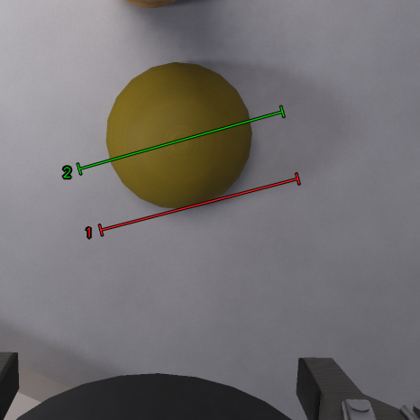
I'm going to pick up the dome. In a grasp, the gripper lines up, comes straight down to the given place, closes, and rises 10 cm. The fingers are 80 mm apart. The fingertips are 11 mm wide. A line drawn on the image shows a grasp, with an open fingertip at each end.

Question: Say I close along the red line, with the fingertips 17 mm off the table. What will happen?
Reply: It slips out as the fingers close.
